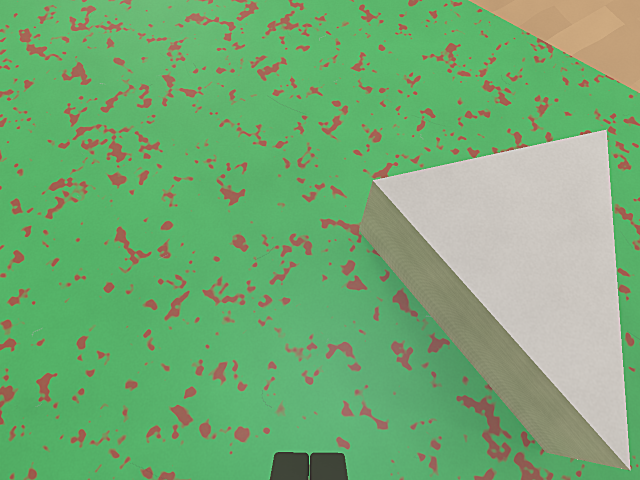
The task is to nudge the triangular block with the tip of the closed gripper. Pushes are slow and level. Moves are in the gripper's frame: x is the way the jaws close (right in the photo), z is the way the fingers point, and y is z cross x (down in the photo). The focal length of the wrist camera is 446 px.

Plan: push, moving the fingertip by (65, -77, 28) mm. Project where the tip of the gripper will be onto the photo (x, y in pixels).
(518, 184)

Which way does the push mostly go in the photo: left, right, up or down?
up

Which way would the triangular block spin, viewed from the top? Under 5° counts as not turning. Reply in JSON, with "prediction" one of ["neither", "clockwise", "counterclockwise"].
{"prediction": "clockwise"}
